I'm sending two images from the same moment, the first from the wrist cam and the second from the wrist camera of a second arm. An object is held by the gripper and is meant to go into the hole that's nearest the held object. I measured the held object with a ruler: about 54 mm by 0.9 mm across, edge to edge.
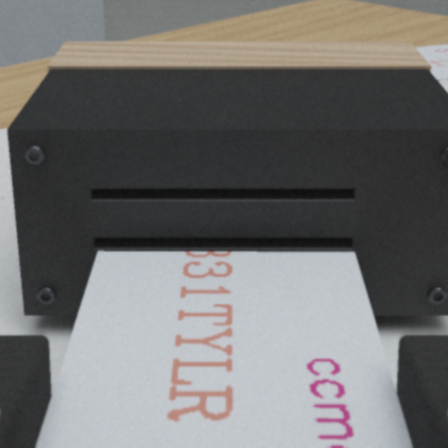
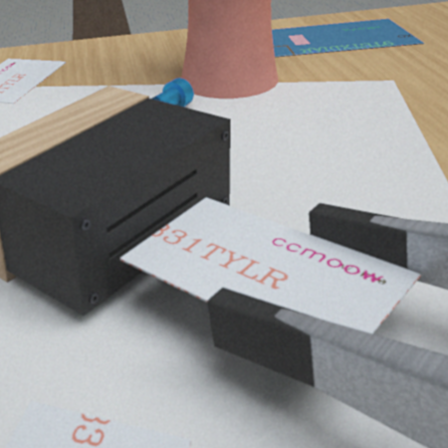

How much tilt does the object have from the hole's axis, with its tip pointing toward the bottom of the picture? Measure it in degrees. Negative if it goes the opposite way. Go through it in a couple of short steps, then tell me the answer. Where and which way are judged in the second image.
Tip at (165, 226)
50 mm back along its center line: (279, 274)
If it were straight, that would be at (280, 274)
The difference has a component of 0.0 px toward the bottom of the picture
At about 2.88 px/mm, that's 0.0 / 2.88 = 0.0 mm
Its tail end leans asin(0.0 / 50) = 0° that way
So: 0

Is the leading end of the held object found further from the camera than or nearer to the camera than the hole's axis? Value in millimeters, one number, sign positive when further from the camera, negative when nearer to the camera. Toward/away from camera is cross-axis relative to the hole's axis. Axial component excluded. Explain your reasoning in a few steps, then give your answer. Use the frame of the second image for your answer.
The second image: tip at (165, 226), hole at (156, 223)
The first image: tip at (226, 253), hole at (223, 243)
Let g be the gap along the axis, d the offset away from the second image's camera, and s the offset downward in the second image
s ≈ -0.3 mm
In the second image it looks 3.8 mm out along the axis: 0.84 g + 0.54 d = 3.8
In the first image it looks 0.7 mm across the axis (right is positive): 0.76 d - 0.65 s = 0.7
Solving: g = 4.1 mm, d = 0.7 mm
So: 0.7

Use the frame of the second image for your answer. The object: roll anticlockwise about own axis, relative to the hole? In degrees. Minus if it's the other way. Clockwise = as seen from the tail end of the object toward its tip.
0
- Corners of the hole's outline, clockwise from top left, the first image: (94, 238), (351, 238), (351, 248), (94, 248)
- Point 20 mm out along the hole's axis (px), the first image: (222, 291)
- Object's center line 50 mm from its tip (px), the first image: (224, 406)
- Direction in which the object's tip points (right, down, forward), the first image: [0.01, -0.33, 0.94]
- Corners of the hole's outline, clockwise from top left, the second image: (109, 253), (197, 192), (197, 197), (109, 259)
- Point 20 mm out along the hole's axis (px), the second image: (197, 241)
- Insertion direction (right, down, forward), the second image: [-0.69, -0.27, 0.67]
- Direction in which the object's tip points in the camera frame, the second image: [-0.68, -0.27, 0.68]
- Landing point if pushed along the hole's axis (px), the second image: (157, 223)
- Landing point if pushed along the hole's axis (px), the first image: (226, 244)

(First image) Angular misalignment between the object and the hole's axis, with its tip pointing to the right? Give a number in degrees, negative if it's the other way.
0
